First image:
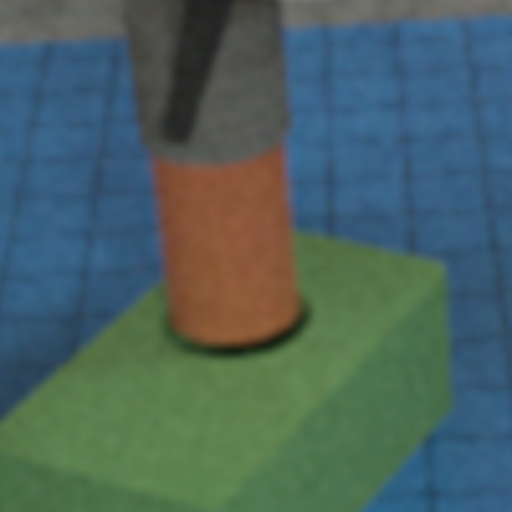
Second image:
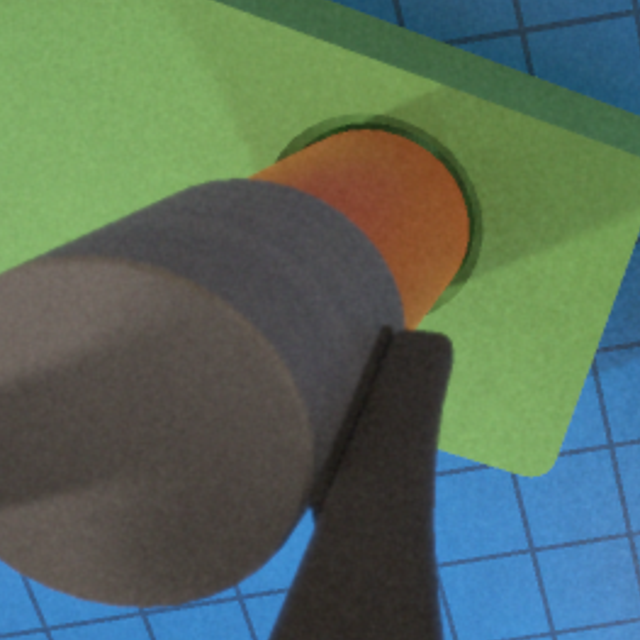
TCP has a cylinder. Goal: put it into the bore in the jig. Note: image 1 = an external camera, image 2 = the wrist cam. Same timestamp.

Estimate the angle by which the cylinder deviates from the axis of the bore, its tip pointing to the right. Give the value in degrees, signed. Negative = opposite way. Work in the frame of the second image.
0
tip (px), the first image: (234, 308)
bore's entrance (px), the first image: (236, 317)
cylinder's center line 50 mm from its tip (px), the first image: (214, 118)
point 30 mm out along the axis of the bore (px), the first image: (225, 205)
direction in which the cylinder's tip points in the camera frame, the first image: [0.04, 0.85, 0.52]
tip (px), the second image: (374, 223)
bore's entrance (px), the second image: (373, 222)
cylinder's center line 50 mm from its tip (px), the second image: (248, 329)
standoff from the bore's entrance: 1.9 mm
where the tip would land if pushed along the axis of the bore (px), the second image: (377, 220)
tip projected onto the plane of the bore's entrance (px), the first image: (235, 315)
